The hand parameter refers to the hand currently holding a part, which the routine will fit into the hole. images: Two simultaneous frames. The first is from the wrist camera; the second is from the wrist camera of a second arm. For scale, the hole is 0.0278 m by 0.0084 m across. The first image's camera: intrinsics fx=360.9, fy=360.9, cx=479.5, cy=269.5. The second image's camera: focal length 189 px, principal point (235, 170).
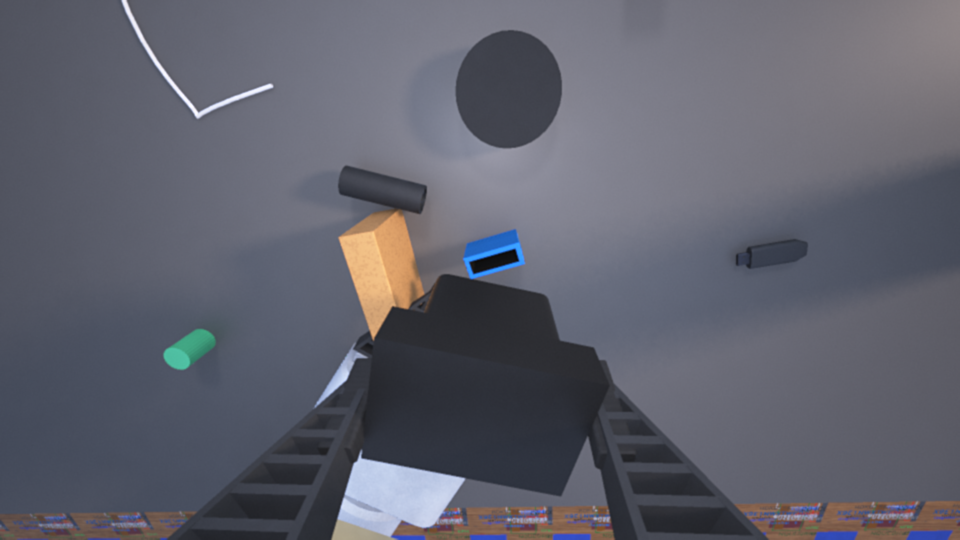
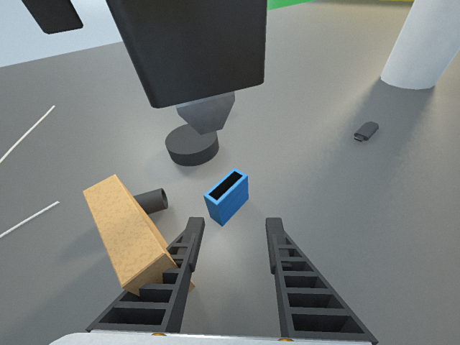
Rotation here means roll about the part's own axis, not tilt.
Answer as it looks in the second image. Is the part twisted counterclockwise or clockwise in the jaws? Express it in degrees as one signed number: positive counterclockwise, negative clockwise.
-13
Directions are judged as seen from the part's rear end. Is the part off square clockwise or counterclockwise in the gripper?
Clockwise
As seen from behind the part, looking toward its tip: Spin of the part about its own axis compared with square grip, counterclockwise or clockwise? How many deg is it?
Clockwise, 13 degrees
